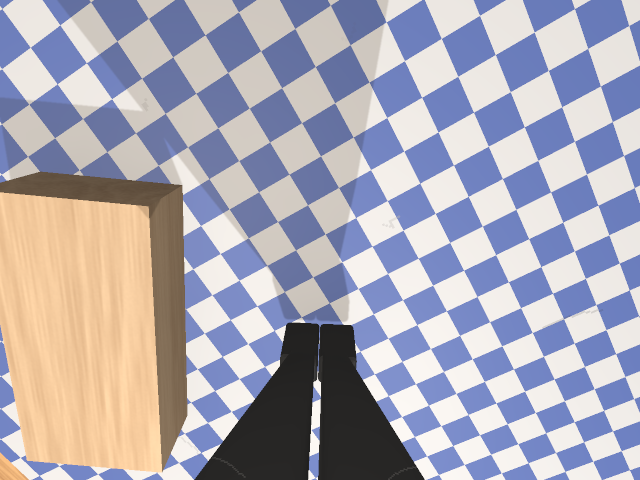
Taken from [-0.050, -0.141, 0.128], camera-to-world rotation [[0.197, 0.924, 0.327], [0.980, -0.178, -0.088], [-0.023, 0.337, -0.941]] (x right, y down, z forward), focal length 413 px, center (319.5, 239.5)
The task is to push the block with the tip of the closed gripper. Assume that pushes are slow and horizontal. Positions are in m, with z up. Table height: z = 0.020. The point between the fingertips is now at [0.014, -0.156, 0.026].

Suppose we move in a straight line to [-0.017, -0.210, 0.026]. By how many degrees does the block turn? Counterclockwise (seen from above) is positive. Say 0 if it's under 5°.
34
